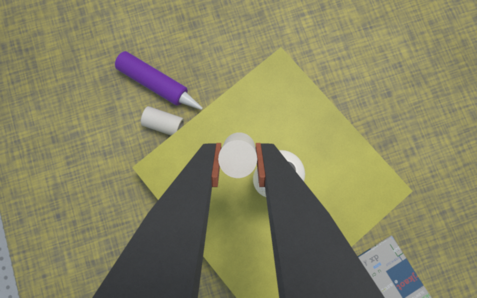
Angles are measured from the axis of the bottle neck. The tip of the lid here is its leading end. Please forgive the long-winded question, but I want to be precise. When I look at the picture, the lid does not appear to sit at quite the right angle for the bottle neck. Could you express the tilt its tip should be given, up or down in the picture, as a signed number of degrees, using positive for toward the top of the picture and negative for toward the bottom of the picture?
-17.3°
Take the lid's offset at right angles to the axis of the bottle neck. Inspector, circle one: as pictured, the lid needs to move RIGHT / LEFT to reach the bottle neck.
Right
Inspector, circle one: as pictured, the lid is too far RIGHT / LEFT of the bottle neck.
Left
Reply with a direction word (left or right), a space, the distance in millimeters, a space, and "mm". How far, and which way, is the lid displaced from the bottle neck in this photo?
left 22 mm
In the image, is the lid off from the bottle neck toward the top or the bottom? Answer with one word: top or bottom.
top
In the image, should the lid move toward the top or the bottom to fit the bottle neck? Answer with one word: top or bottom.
bottom
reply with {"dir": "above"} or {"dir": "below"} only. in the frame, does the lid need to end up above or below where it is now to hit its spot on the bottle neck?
{"dir": "below"}
